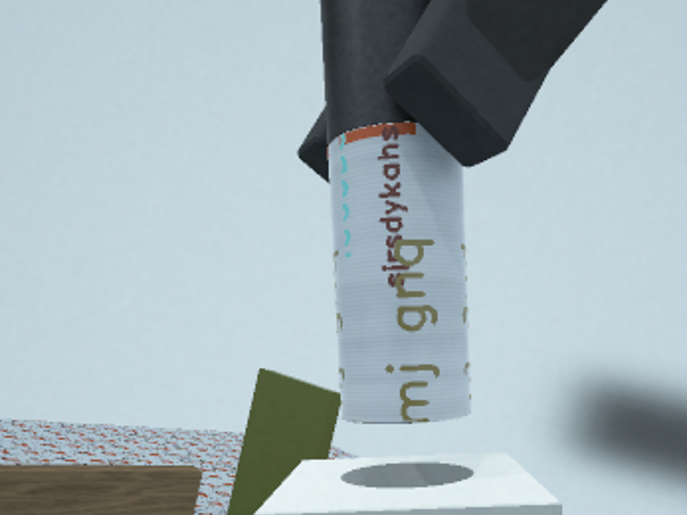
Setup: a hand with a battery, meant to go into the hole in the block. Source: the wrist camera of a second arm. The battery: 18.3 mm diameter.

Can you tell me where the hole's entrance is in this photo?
(406, 474)
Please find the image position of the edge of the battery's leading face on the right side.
(470, 414)
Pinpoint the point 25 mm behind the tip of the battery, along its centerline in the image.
(398, 236)
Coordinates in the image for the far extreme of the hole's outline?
(406, 462)
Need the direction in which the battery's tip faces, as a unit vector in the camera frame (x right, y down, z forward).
[0.05, 0.99, 0.09]
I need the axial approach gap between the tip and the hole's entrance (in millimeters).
8.1
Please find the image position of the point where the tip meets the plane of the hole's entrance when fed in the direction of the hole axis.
(408, 474)
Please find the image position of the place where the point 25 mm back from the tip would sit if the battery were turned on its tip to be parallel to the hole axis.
(398, 236)
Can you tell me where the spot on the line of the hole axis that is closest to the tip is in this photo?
(404, 417)
